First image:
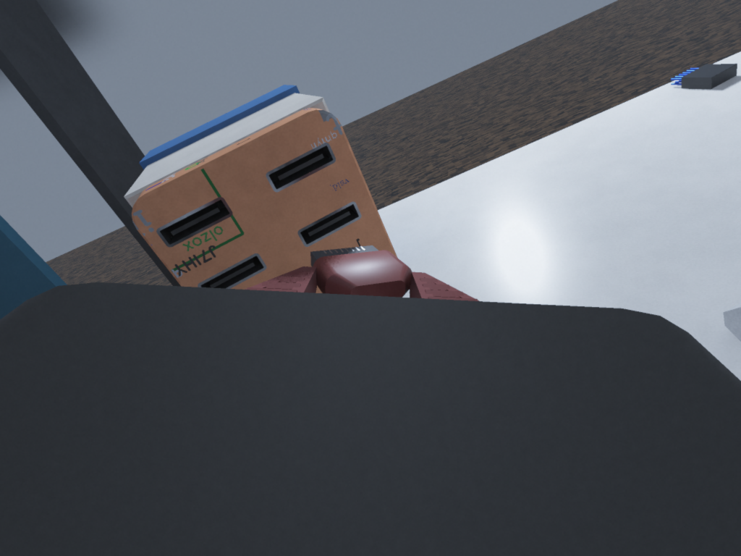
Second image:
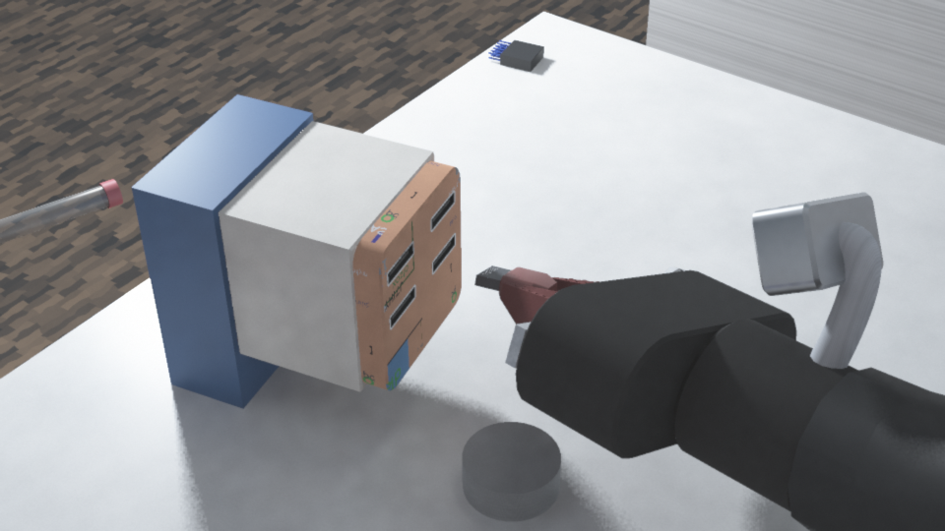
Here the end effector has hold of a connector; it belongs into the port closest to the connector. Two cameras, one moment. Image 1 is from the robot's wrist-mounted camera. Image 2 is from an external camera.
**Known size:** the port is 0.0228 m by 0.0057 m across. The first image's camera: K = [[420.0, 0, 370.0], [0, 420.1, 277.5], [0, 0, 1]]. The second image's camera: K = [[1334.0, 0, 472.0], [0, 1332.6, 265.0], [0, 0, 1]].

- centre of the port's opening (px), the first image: [330, 224]
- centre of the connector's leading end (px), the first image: [342, 254]
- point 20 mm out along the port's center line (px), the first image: [344, 241]
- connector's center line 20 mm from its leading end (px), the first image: [363, 276]
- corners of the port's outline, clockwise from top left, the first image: [299, 232], [353, 203], [359, 216], [306, 244]
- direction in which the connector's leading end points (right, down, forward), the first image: [-0.37, -0.38, 0.85]
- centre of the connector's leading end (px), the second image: [483, 275]
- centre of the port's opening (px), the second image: [443, 253]
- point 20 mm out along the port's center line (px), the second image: [484, 264]
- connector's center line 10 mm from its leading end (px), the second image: [504, 280]
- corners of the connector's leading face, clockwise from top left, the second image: [476, 274], [492, 265], [490, 275], [474, 285]
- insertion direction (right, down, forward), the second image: [-0.91, -0.25, 0.33]
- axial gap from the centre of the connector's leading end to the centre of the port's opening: 2.1 cm
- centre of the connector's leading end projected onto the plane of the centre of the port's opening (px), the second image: [441, 263]
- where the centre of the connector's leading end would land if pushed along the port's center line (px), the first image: [327, 235]

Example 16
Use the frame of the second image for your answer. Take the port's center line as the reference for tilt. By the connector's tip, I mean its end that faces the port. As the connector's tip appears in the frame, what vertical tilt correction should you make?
Tip tilted up

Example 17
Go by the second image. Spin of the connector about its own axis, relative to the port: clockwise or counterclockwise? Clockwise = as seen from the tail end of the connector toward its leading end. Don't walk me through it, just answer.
clockwise
